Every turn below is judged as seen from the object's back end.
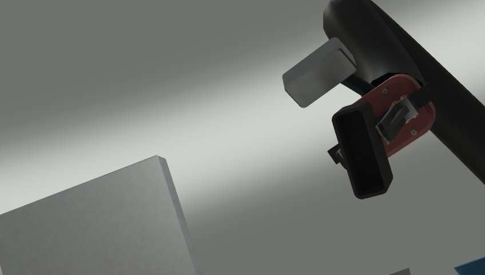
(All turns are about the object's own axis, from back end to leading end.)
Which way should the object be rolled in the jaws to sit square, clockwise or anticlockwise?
clockwise
